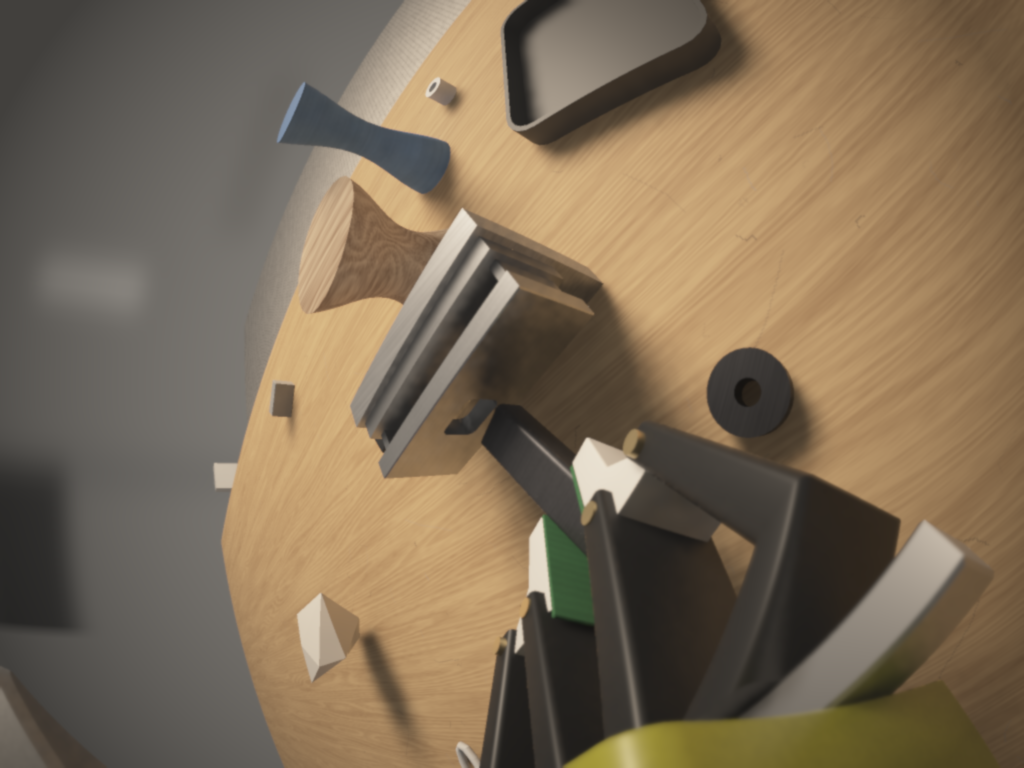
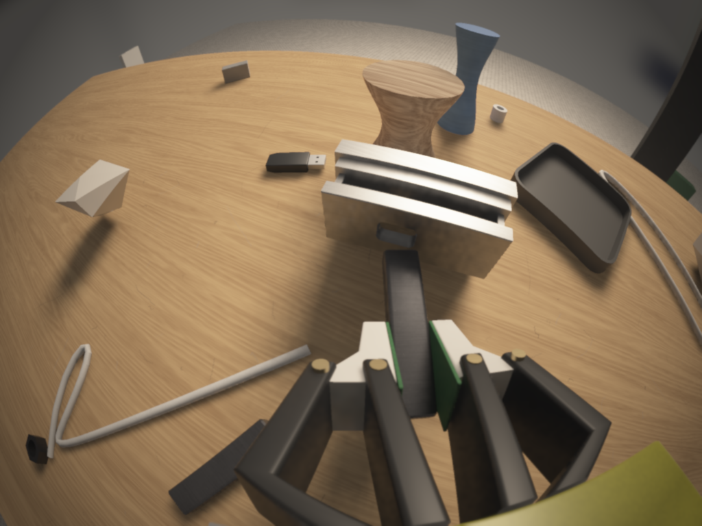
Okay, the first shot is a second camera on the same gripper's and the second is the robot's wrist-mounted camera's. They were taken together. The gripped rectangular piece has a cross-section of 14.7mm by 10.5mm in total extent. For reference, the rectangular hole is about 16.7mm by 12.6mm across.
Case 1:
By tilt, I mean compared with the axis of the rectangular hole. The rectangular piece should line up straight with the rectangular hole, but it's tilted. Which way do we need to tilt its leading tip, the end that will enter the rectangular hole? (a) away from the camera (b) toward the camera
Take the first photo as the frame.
b
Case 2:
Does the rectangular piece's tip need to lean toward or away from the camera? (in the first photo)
It needs to lean toward the camera.
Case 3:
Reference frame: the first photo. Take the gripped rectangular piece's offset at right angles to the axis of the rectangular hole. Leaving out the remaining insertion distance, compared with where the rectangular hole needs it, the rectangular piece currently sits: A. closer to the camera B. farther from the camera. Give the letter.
B
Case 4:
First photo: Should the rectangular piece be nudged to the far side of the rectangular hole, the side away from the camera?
No
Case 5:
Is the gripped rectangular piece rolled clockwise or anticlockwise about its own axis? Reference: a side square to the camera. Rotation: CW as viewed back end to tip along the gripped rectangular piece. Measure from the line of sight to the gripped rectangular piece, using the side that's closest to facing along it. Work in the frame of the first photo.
anticlockwise
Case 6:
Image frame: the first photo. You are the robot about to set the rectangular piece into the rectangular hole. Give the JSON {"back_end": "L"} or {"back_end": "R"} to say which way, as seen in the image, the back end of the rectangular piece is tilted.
{"back_end": "R"}
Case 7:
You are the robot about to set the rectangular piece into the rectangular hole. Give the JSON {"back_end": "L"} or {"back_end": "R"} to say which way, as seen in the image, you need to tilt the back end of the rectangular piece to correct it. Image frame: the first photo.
{"back_end": "L"}
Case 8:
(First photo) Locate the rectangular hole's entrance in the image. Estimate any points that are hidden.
[470, 418]
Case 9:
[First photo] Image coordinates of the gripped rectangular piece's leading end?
[500, 423]
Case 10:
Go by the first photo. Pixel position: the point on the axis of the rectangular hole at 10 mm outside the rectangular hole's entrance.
[484, 444]
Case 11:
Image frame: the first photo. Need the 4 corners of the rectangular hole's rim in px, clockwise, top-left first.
[468, 398], [500, 400], [472, 435], [440, 435]
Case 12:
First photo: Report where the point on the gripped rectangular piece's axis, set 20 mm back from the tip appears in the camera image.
[540, 463]
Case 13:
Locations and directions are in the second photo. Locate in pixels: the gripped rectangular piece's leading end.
[399, 255]
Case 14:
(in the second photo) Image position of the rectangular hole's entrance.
[396, 235]
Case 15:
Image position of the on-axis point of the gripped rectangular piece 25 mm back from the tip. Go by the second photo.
[405, 309]
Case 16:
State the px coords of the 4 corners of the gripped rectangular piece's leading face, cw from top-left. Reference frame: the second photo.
[385, 249], [416, 249], [412, 261], [383, 261]
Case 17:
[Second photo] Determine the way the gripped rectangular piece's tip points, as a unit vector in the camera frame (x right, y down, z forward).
[0.00, -0.83, 0.56]
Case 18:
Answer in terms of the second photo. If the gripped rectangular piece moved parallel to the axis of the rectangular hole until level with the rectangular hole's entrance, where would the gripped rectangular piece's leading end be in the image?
[402, 246]
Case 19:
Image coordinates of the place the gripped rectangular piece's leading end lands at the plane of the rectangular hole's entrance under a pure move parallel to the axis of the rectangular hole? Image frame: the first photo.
[493, 411]
